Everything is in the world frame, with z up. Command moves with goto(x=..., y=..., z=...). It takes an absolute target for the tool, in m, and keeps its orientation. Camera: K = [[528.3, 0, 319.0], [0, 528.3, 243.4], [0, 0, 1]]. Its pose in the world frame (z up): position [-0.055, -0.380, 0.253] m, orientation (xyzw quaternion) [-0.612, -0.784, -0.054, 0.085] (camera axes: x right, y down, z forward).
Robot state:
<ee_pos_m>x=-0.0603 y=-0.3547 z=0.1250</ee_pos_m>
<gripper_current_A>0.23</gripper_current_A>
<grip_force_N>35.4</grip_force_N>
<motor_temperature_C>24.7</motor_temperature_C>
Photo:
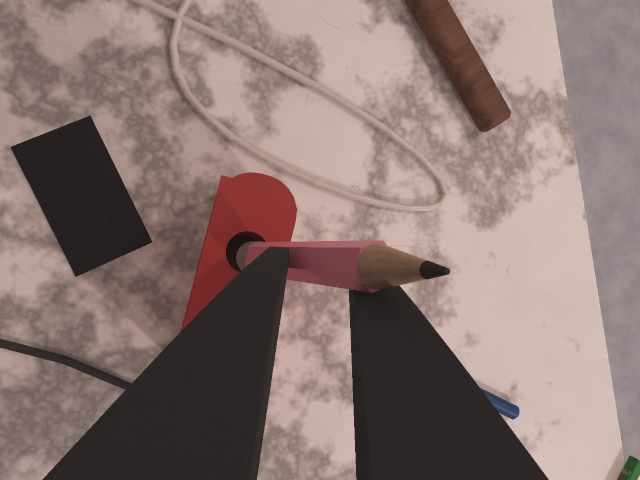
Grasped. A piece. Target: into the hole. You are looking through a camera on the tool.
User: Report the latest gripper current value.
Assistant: 0.23 A

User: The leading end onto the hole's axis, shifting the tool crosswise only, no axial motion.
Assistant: goto(x=-0.0618, y=-0.3559, z=0.1250)
